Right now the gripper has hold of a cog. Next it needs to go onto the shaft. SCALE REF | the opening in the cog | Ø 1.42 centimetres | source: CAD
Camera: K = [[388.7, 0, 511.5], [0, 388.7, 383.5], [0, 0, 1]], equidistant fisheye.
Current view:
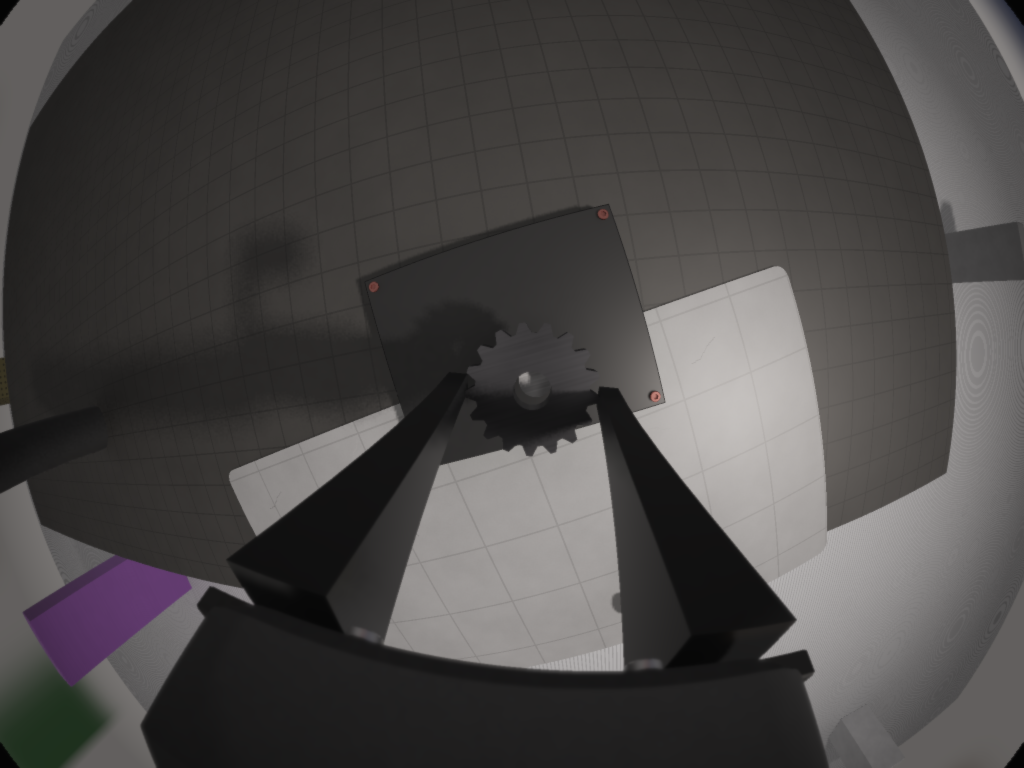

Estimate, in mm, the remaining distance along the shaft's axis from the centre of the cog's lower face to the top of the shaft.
Can't tell exactly from nearly end-on: probably 0 to 6 mm. A side view would settle it.
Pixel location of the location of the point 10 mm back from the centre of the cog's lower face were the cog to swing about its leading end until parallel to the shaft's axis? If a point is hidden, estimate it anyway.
(532, 390)
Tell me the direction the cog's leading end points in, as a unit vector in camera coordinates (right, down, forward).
[0.07, -0.13, 0.99]
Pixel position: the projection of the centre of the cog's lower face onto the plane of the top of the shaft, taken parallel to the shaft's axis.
(532, 386)
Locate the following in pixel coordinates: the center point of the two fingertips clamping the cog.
(532, 388)
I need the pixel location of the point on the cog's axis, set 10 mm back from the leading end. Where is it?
(532, 390)
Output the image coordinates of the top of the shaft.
(535, 380)
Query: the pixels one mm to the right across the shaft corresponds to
2.5
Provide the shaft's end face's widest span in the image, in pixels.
34 px
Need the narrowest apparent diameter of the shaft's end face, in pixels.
33 px
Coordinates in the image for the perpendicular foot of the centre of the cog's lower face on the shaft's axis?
(535, 381)
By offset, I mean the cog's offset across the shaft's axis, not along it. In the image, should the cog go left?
No
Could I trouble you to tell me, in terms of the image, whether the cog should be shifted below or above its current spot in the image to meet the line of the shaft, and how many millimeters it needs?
Above, 2 mm
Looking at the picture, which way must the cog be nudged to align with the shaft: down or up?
Up
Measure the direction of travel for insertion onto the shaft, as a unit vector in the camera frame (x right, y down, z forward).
[0.07, -0.13, 0.99]
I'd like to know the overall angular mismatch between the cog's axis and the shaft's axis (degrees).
0°
